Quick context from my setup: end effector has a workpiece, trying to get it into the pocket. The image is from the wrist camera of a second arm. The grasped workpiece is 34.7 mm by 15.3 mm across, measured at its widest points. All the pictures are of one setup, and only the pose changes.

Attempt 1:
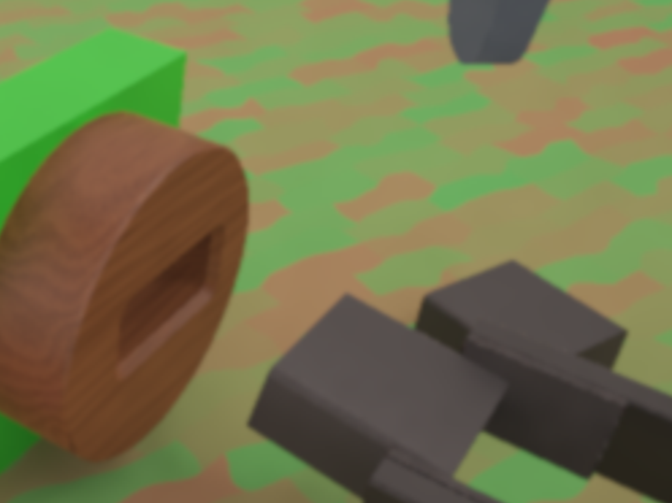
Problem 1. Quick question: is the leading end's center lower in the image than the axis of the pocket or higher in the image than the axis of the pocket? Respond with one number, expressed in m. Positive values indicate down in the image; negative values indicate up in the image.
0.0001

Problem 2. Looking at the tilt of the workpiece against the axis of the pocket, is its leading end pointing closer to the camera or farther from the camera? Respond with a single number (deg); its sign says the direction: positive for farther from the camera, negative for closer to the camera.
-5

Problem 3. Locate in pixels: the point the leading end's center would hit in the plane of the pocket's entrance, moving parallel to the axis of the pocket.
(172, 299)

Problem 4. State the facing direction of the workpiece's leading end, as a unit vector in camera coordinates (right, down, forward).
[-0.78, -0.47, 0.41]

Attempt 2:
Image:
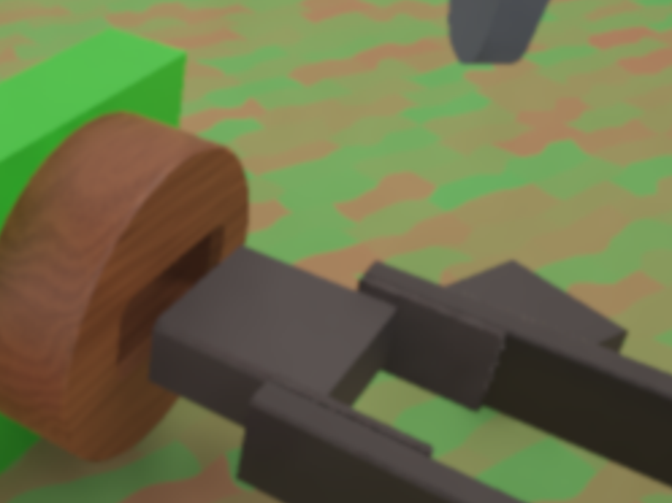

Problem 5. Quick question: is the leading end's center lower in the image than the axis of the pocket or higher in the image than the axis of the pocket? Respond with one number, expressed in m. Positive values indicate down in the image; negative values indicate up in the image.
0.0000

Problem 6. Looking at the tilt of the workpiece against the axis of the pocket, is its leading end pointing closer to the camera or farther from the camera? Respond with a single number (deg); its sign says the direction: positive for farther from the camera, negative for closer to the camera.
0

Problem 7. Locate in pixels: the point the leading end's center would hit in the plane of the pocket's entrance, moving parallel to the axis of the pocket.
(173, 299)

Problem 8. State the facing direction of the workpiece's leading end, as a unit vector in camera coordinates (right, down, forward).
[-0.80, -0.35, 0.48]
